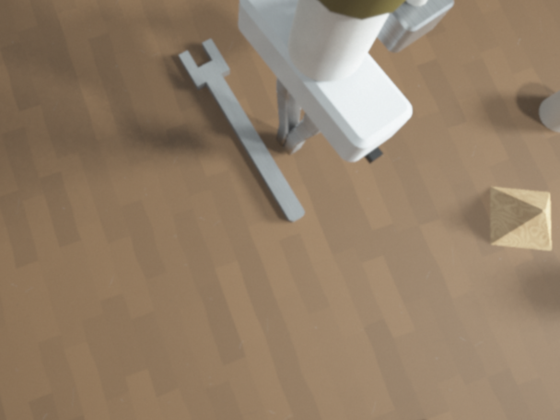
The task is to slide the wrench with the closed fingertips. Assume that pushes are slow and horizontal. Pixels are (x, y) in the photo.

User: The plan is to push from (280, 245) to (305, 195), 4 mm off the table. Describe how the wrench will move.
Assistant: It slides, and turns counterclockwise by about 15° (seen from above).

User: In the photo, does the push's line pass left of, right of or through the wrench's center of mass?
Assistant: Right of it

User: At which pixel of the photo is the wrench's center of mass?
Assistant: (239, 123)

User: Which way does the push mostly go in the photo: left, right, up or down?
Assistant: up
